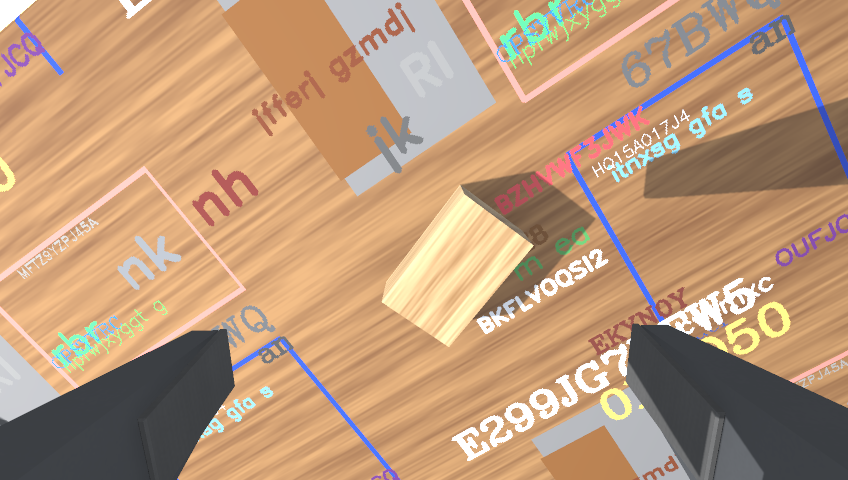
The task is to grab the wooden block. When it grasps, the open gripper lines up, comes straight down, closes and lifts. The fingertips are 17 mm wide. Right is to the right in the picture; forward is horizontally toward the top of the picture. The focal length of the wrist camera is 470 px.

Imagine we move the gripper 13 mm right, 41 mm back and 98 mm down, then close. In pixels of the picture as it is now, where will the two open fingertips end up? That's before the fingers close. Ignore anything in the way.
(347, 328) and (559, 325)

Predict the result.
It slips out as the fingers close.
